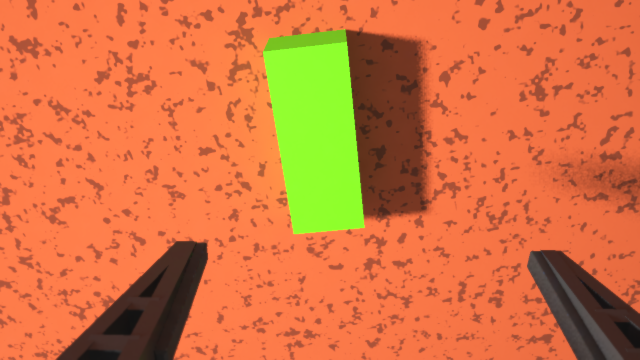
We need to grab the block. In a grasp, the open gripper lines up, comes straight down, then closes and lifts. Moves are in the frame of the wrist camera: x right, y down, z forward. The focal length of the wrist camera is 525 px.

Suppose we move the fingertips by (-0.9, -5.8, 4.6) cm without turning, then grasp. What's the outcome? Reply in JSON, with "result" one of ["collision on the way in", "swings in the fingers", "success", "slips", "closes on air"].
{"result": "success"}

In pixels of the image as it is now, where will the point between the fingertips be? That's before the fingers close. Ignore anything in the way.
(324, 44)

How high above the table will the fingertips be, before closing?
1.2 cm
